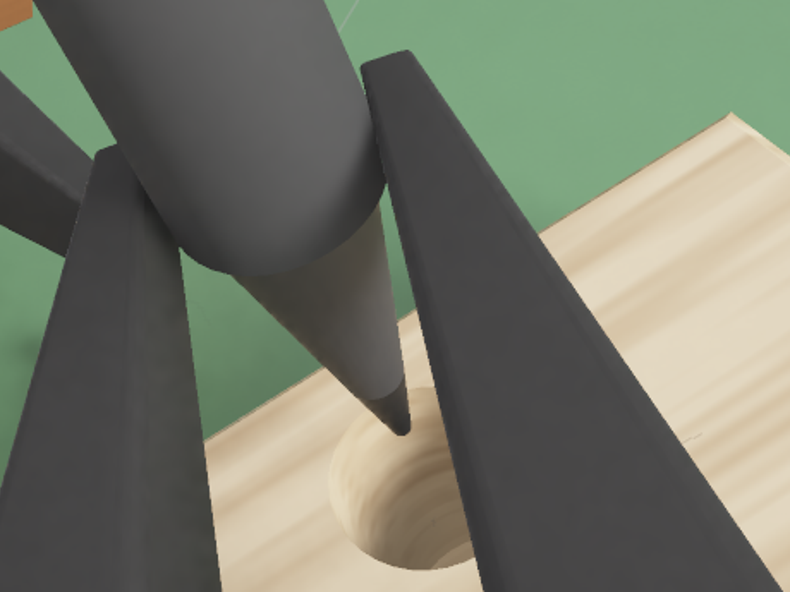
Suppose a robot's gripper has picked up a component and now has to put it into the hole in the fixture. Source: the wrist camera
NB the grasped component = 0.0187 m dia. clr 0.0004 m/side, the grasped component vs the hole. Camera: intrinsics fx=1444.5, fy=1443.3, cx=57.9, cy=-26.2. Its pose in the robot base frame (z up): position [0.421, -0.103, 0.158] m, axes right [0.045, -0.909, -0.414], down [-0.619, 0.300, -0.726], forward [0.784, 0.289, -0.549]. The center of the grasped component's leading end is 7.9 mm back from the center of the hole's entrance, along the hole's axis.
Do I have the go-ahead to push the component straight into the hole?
Yes. It's lined up and straight, so push it straight in.
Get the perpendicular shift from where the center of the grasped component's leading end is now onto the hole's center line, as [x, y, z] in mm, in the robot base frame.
[-0.2, 0.0, 0.0]
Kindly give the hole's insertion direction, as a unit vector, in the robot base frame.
[0.00, 0.00, -1.00]
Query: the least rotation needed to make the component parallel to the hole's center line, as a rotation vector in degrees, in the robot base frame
[0, 0, 0]
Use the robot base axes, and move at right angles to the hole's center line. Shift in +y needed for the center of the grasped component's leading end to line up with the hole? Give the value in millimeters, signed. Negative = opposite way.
0
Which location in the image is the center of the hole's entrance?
(425, 473)
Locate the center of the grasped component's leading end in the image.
(401, 427)
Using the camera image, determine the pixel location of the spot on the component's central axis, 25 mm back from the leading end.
(317, 263)
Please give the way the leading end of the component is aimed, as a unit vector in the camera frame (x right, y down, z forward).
[0.42, 0.73, 0.55]
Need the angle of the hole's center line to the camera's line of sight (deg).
34
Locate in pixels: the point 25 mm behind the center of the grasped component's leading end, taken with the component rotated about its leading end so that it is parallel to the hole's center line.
(317, 263)
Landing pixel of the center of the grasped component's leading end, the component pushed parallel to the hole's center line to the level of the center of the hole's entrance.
(425, 472)
